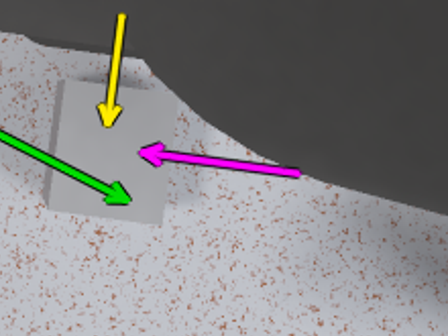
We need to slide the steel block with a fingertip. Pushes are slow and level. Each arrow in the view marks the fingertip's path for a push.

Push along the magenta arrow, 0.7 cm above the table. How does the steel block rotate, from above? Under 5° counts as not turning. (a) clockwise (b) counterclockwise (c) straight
c
